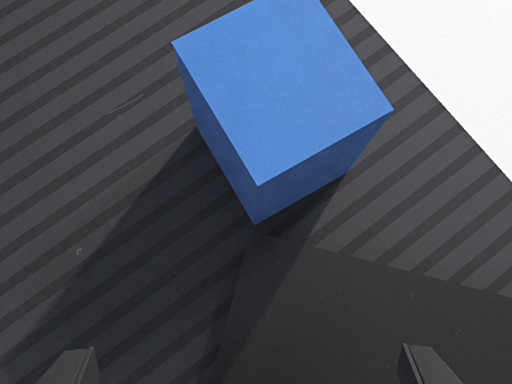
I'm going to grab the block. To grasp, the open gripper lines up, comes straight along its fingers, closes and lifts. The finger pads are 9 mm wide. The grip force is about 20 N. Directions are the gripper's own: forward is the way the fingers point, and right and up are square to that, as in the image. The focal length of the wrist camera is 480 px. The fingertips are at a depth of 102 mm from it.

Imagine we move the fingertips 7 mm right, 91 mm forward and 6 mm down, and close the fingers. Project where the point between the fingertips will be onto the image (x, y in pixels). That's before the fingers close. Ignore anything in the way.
(266, 189)

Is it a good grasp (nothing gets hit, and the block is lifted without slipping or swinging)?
No

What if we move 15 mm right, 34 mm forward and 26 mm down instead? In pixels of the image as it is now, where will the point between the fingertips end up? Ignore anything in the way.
(299, 335)

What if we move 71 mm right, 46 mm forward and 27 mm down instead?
(465, 311)

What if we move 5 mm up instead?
(248, 342)

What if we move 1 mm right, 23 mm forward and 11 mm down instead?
(250, 323)

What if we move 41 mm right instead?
(439, 357)
